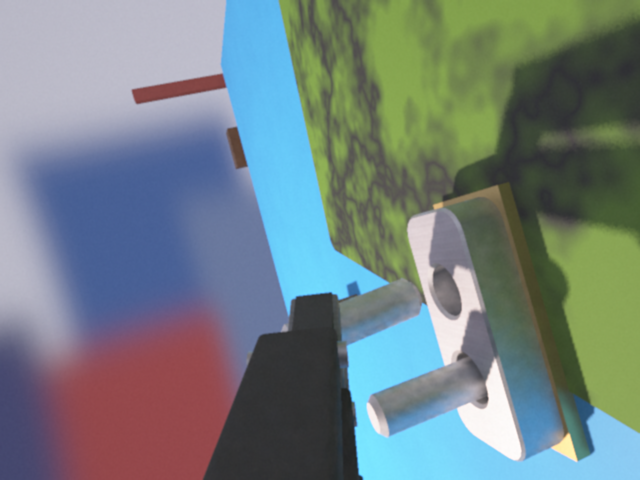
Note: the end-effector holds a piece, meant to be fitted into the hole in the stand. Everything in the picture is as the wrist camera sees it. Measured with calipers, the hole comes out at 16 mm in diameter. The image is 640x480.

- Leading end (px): [414, 295]
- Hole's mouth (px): [443, 291]
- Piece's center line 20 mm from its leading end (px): [356, 318]
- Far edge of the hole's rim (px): [432, 295]
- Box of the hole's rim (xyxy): [429, 266, 459, 317]
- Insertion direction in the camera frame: [0.93, -0.27, 0.24]
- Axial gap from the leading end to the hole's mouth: 8.3 mm
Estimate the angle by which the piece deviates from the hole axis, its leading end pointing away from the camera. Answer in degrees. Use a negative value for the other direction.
+1
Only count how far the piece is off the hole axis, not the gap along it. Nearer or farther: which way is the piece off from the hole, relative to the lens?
Farther
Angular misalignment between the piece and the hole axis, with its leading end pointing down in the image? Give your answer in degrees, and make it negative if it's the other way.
-3
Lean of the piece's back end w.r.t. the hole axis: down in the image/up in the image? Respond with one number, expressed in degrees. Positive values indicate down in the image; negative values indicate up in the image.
+3
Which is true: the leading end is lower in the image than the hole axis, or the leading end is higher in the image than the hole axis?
Higher
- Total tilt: 3°
